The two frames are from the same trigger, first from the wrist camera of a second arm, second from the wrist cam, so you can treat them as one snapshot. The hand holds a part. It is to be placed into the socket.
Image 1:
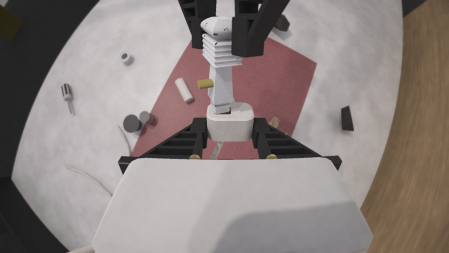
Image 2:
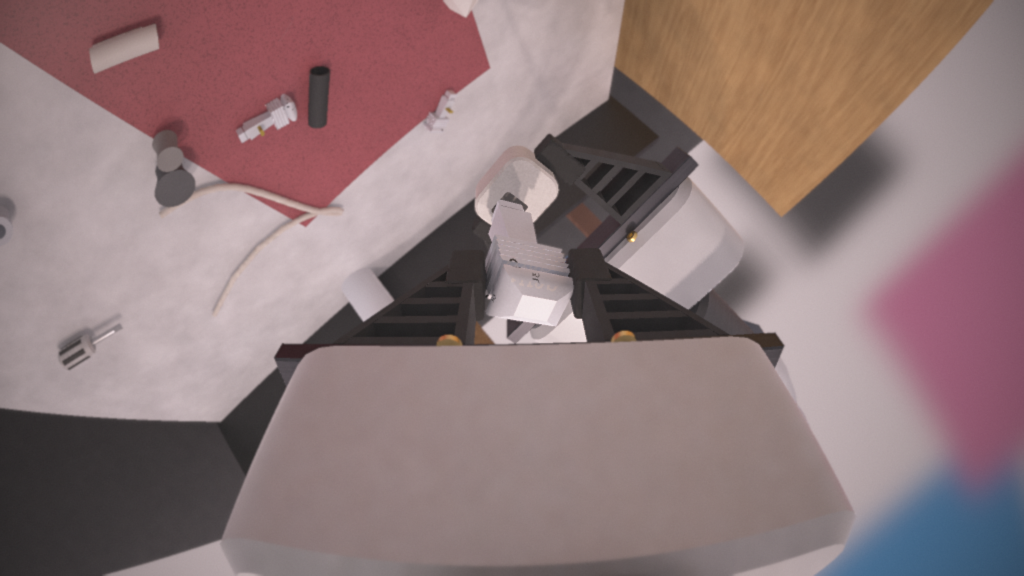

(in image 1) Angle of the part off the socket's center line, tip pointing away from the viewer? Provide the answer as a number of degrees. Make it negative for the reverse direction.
6
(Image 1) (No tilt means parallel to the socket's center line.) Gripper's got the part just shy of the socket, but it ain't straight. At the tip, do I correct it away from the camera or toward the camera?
Toward
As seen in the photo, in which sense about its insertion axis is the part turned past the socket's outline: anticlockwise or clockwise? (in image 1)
anticlockwise
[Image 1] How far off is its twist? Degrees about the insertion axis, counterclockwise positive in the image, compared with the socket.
+21
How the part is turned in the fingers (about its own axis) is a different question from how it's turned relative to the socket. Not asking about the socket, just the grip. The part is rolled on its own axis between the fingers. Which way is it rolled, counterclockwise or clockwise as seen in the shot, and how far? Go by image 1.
Clockwise, 20°
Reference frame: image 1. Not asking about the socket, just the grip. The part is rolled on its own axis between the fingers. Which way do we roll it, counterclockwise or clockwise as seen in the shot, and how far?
Counterclockwise, 20°
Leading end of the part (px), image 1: [219, 109]
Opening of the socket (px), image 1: [222, 110]
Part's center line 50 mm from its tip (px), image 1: [221, 29]
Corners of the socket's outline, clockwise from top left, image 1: [214, 106], [230, 106], [231, 114], [214, 114]
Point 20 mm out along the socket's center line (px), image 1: [222, 80]
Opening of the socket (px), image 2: [509, 208]
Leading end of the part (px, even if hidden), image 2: [506, 212]
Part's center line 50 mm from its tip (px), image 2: [531, 294]
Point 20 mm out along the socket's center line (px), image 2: [512, 233]
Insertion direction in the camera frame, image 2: [-0.06, -0.57, 0.82]
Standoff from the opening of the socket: 0.7 mm
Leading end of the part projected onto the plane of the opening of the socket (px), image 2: [506, 211]
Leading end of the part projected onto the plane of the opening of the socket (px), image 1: [219, 110]
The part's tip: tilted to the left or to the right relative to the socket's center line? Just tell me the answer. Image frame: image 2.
Left
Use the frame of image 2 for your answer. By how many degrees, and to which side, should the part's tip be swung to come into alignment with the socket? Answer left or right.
5 degrees, right
